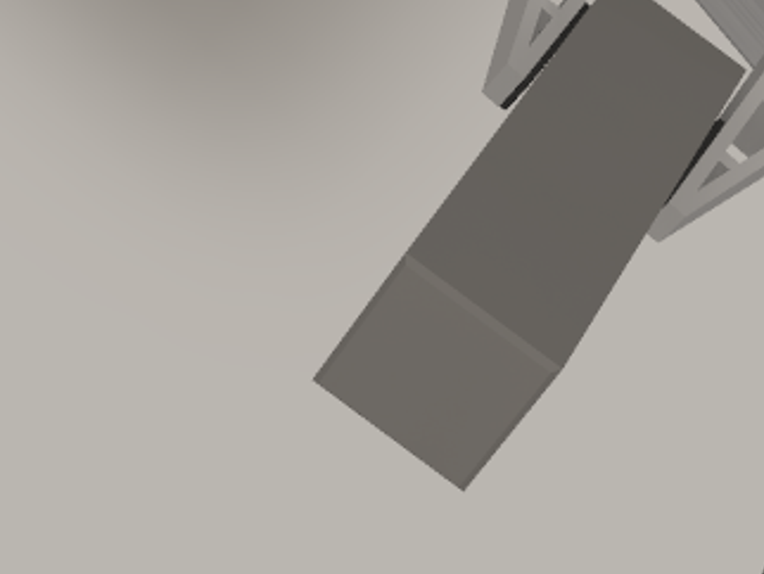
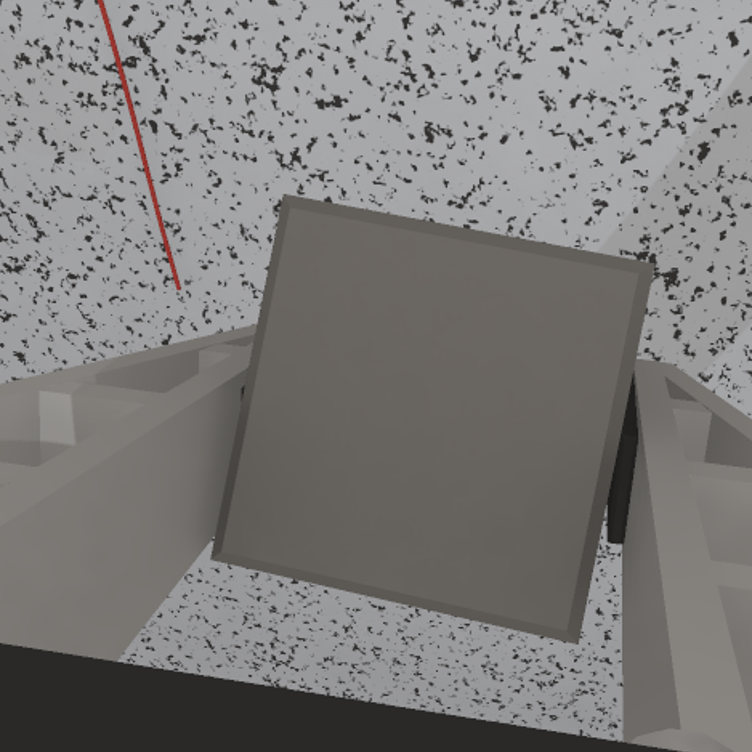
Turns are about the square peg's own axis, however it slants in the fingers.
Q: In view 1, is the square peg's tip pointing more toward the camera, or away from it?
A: toward

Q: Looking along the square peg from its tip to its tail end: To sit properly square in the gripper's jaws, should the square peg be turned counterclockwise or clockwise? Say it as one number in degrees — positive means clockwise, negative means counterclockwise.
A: 5
